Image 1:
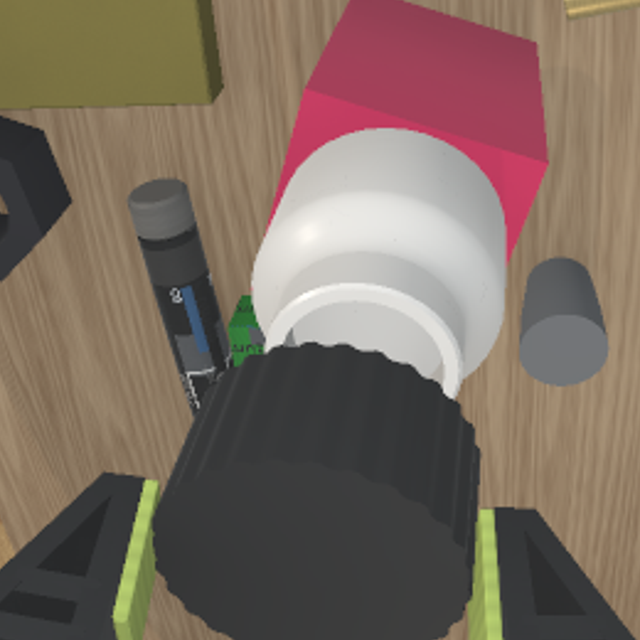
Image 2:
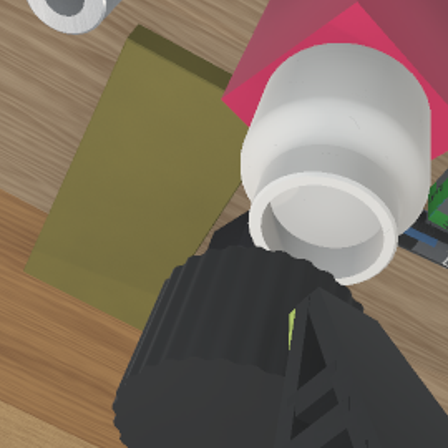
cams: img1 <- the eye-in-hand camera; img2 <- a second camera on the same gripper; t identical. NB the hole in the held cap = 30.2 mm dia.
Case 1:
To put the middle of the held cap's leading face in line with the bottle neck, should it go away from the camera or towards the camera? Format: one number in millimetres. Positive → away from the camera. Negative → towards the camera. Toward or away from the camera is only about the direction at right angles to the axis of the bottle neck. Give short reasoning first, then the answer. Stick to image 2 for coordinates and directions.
Image 2: leading end at x=263, y=326, bottle neck at x=321, y=233
Image 1: leading end at x=335, y=455, bottle neck at x=361, y=368
Let g be the gap along the axis, d the offset away from image 2's camera, and s the offset to the right in image 2
s ≈ -6.3 mm
In image 2 it looks 16.2 mm out along the axis: 0.7 g + 0.72 d + 0.02 s = 16.2
In image 1 it looks -0.8 mm across the axis (right is positive): -0.84 d + 0.55 s = -0.8
Solving: g = 26.6 mm, d = -3.2 mm
=> +3.2
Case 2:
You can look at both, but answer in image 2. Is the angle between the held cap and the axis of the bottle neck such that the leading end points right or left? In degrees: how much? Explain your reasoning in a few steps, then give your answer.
Leading end at x=263, y=326
10 mm back along its center line: x=249, y=381
If it were straight, that would be at x=249, y=381
The difference has a component of 0.0 px right
At about 6.74 px/mm, that's 0.0 / 6.74 = 0.0 mm
Its rear end leans asin(0.0 / 10) = 0° that way
=> 0°
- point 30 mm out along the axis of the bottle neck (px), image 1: x=329, y=514
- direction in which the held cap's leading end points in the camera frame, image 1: [0.13, -0.36, 0.93]
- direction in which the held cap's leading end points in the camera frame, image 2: [0.19, -0.48, 0.86]
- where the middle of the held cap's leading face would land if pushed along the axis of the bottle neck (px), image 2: x=292, y=214
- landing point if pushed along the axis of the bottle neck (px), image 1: x=364, y=330
